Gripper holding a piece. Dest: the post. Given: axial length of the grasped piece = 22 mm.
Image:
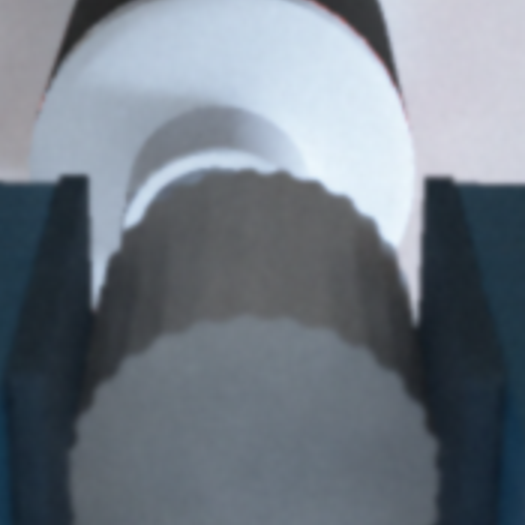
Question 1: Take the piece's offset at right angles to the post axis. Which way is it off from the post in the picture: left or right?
Right
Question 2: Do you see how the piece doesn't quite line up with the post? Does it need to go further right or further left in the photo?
It needs to go further left.
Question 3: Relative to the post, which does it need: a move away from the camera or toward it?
away
